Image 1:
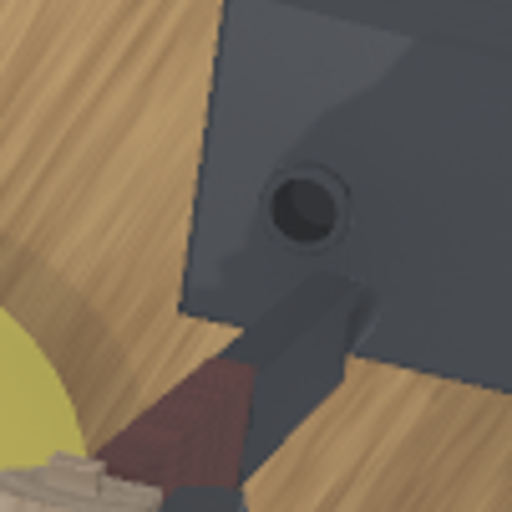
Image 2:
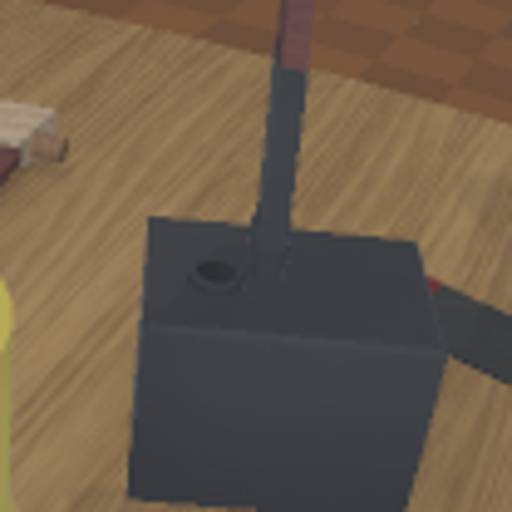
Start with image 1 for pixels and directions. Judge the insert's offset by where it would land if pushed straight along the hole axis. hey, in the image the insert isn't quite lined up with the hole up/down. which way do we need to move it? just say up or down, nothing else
up
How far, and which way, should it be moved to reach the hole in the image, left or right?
5.3 mm left
